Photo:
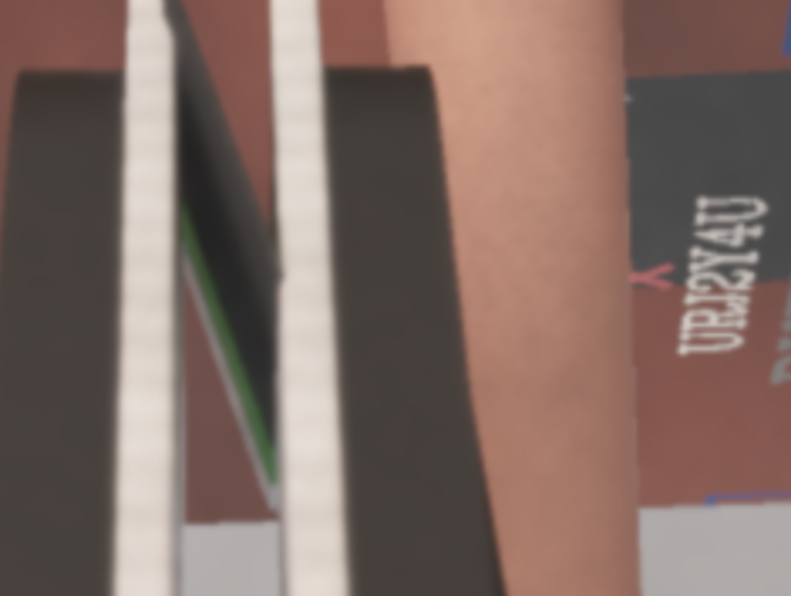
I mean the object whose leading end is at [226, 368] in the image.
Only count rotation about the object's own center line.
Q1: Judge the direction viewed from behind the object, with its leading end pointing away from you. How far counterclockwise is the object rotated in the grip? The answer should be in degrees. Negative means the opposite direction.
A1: +18
